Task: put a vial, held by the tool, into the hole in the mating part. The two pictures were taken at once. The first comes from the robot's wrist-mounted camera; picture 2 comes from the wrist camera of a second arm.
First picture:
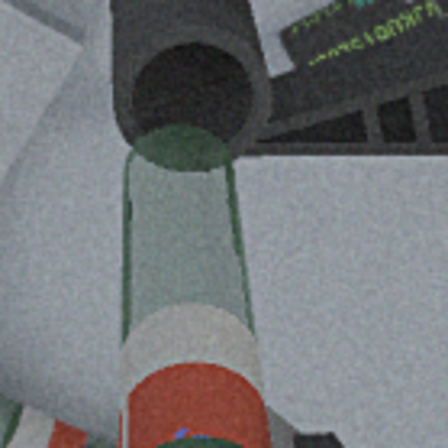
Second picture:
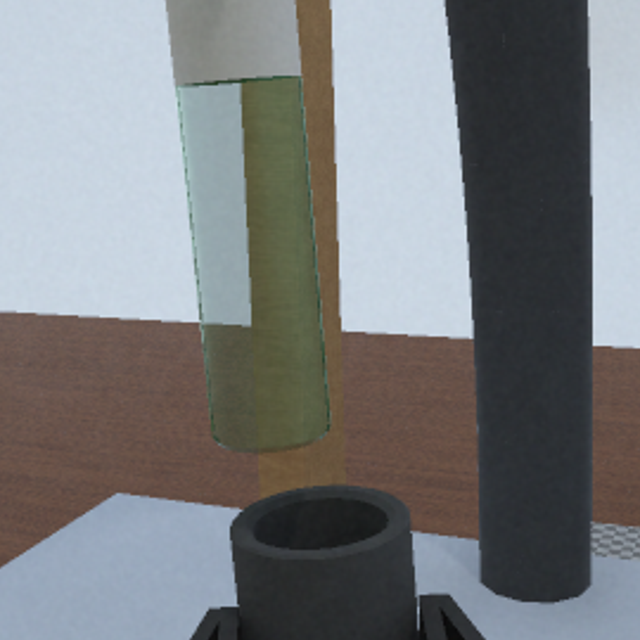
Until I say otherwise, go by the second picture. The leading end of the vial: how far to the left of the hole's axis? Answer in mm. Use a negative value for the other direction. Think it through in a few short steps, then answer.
Tip at (272, 436), hole at (319, 517)
Gap along the axis ≈ 11.2 mm
Pushed straight in, it lands at (279, 509)
Its miss has a component of 38.9 px left
Scale that way ≈ 6.98 px/mm
Offset = 38.9 / 6.98 = 5.6 mm
So: 5.6
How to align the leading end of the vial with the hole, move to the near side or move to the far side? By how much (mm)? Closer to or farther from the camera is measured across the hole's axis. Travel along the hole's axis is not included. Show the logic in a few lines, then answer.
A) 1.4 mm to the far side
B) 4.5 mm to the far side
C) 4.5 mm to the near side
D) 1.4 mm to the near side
The second picture: tip at (272, 436), hole at (319, 517)
The first picture: tip at (178, 172), hole at (193, 101)
Let g be the gap along the axis, d the offset away from the second picture's camera, and s the offset to the right in the second picture
s ≈ -5.6 mm
In the second picture it looks 12.0 mm out along the axis: 0.92 g + 0.38 d + 0.01 s = 12.0
In the first picture it looks -3.7 mm across the axis (right is positive): -0.99 d - 0.13 s = -3.7
Solving: g = 11.3 mm, d = 4.5 mm
So: C
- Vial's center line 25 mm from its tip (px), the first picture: (183, 257)
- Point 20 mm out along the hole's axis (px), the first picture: (201, 159)
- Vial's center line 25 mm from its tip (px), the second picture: (255, 263)
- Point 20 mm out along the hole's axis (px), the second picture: (307, 381)
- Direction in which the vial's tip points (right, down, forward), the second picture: [0.09, 0.98, 0.18]
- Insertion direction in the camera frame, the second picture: [0.09, 0.97, 0.21]
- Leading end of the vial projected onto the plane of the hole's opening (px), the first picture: (175, 139)
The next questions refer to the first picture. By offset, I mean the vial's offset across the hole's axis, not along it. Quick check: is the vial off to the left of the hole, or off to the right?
It's off to the left.
